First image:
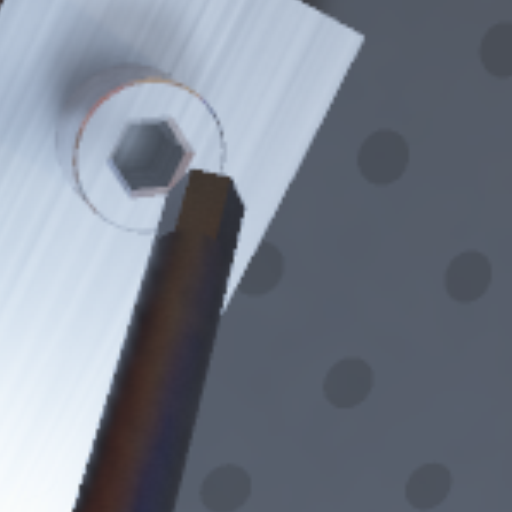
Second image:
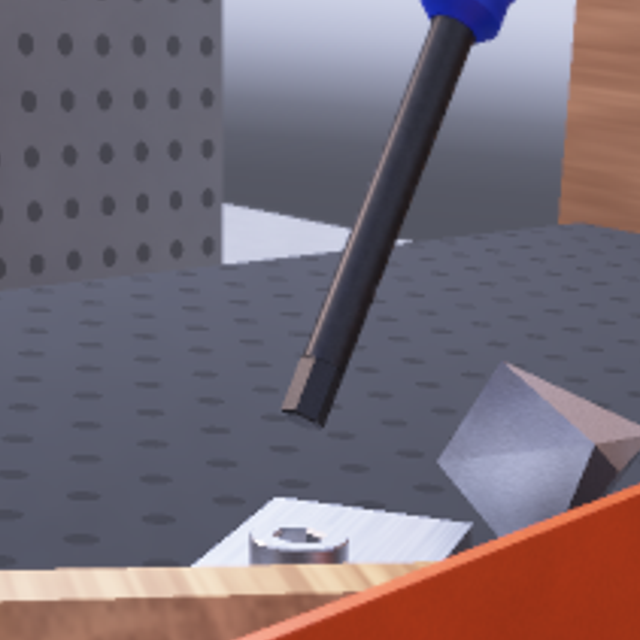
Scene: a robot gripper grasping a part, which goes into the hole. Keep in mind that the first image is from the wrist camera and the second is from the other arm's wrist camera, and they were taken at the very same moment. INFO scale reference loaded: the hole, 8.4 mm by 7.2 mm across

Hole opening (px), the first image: (150, 157)
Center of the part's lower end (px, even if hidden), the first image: (207, 196)
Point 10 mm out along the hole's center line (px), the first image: (177, 179)
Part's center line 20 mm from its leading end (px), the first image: (170, 337)
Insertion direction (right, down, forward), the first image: [-0.16, -0.37, 0.92]
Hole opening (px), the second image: (299, 534)
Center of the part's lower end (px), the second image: (301, 421)
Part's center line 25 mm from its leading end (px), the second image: (354, 284)
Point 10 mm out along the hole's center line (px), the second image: (300, 477)
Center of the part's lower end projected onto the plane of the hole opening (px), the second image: (299, 536)
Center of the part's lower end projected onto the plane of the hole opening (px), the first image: (152, 151)

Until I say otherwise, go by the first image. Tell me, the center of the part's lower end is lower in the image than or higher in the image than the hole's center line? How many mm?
Higher, 0.7 mm

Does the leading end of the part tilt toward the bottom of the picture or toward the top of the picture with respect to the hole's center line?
Up

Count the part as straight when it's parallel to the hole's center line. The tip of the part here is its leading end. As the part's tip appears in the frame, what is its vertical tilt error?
Tip tilted up

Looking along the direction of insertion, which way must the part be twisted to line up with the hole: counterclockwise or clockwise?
counterclockwise

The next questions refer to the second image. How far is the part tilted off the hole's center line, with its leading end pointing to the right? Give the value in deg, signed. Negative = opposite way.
-20

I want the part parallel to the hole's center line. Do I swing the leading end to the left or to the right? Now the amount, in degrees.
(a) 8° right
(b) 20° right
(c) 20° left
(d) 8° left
b
